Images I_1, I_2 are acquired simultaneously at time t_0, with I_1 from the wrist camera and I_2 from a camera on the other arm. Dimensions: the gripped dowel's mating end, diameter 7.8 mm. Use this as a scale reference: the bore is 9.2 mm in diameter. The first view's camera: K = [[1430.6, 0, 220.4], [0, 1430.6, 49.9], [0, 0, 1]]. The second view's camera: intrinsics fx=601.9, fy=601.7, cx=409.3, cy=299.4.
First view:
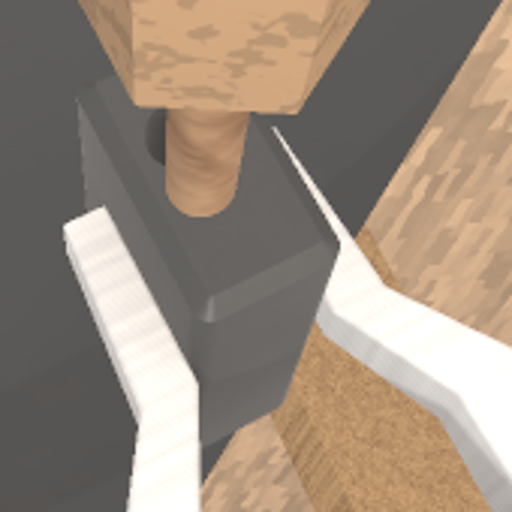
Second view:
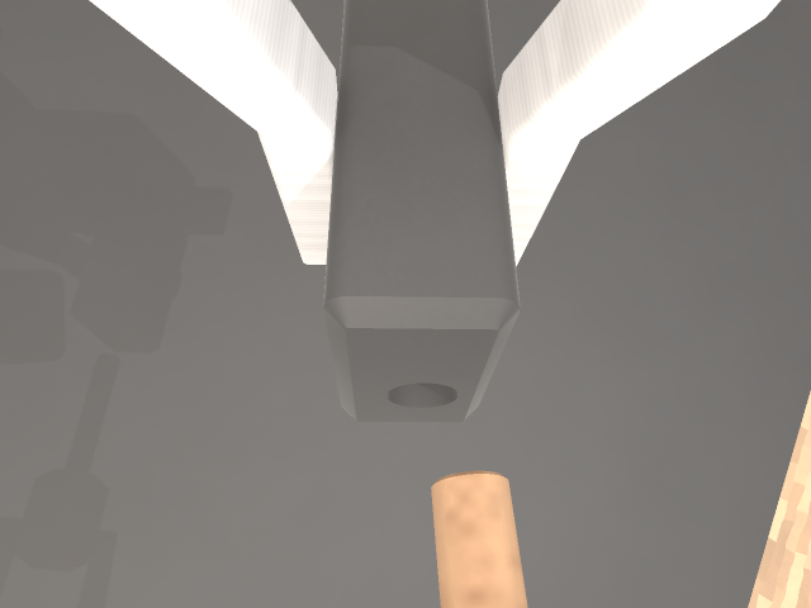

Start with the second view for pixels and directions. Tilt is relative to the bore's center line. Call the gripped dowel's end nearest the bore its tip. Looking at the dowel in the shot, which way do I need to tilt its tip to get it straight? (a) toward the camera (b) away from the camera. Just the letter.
a
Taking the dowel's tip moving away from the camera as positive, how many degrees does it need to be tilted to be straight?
-4°
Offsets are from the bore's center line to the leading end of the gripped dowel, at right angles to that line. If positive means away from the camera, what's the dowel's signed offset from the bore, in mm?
-11 mm
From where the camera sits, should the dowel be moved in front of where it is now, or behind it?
behind
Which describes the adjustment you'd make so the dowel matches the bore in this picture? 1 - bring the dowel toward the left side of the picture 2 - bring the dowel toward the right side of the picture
1
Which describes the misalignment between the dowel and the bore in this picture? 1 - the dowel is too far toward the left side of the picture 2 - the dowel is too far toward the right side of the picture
2
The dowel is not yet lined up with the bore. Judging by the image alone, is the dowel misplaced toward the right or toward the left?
Toward the right
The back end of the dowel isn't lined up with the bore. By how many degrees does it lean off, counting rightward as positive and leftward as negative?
+3°
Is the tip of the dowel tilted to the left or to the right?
The tip is tilted to the left.
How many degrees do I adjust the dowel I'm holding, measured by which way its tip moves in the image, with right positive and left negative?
3°
